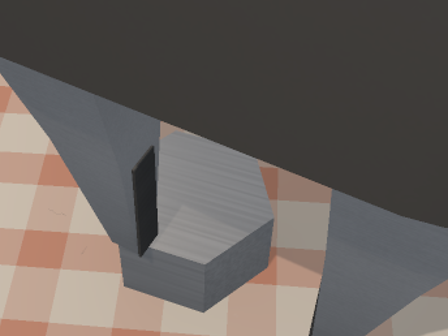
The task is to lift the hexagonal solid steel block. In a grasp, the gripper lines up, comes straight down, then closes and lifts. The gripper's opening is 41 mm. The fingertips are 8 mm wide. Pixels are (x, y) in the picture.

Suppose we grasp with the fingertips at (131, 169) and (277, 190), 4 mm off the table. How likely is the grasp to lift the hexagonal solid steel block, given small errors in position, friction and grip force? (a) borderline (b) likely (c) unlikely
a
